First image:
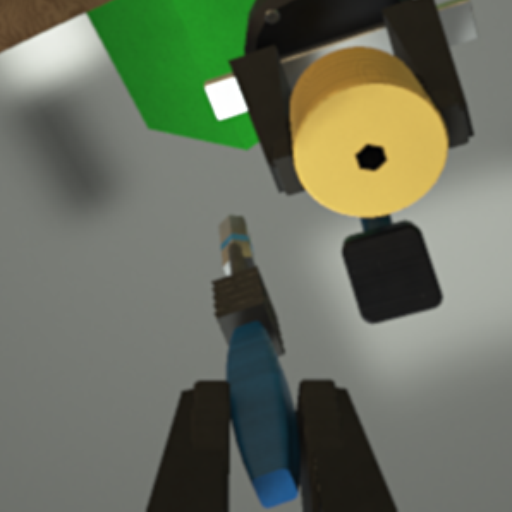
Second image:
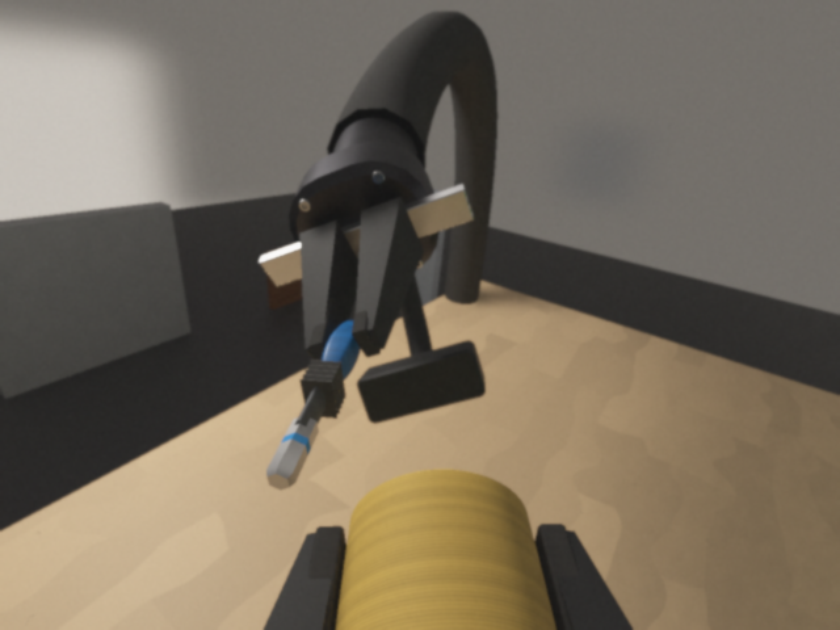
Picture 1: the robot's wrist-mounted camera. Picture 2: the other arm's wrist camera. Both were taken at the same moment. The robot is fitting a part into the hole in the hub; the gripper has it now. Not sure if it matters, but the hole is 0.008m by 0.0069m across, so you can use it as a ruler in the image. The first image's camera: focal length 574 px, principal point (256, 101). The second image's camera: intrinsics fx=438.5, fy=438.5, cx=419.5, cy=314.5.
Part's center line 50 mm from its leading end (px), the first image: (261, 401)
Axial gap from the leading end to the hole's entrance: 10 mm
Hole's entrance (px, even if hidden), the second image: (437, 523)
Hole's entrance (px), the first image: (371, 157)

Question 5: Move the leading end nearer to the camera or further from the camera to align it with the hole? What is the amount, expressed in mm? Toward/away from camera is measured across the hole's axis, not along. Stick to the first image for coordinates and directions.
Nearer, 8 mm

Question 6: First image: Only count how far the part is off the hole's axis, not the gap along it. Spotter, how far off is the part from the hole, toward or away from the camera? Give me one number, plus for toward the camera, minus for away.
-8 mm
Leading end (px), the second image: (278, 482)
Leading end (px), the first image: (233, 223)
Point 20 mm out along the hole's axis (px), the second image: (433, 447)
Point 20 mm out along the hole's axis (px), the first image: (387, 204)
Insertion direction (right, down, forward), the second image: [0.01, 0.52, -0.86]

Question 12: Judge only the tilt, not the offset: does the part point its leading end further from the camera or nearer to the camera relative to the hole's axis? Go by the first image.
Further

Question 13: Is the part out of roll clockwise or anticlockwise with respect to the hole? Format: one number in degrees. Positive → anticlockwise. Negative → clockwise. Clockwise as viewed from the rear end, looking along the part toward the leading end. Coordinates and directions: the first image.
-1.7
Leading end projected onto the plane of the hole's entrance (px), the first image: (235, 201)

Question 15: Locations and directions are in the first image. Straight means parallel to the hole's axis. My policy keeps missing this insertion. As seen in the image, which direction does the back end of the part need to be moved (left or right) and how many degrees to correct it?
Left, 8.3 degrees
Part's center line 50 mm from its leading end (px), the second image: (342, 351)
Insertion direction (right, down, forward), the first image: [0.02, -0.38, 0.92]
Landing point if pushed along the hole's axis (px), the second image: (265, 522)
